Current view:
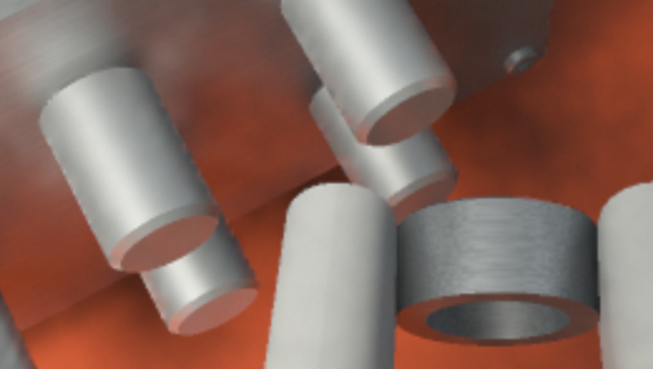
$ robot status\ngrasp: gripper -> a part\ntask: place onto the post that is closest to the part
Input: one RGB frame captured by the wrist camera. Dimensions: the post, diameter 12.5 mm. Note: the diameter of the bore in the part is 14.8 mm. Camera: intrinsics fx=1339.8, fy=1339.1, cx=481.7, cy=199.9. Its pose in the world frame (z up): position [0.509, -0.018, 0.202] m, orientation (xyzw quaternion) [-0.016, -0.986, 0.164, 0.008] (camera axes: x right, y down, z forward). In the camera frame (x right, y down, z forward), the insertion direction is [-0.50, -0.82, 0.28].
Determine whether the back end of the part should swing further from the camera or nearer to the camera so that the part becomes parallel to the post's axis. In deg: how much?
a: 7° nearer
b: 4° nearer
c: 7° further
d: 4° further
c
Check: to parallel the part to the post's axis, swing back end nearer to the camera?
No
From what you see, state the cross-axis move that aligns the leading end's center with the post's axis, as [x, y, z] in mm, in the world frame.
[1.5, 0.8, 0.6]
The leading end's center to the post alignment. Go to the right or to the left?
Left
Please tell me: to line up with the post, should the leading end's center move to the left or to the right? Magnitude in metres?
0.0016 m left
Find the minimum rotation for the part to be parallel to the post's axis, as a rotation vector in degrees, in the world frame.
[-1, -1, 30]
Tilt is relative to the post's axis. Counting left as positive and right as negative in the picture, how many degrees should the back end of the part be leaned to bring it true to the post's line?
-29°
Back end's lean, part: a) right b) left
b
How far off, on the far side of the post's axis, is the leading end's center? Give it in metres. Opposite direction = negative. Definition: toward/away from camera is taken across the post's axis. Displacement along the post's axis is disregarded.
0.0009
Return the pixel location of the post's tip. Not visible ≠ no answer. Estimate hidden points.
(410, 117)
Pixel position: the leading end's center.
(497, 230)
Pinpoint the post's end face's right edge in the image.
(453, 91)
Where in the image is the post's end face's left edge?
(368, 143)
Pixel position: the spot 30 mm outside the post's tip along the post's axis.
(555, 357)
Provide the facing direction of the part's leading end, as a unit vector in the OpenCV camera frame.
[0.00, -0.94, 0.35]
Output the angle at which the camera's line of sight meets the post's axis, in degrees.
69
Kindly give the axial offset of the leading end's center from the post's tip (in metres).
0.0153
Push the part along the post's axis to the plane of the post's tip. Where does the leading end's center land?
(425, 112)
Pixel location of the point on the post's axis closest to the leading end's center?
(482, 236)
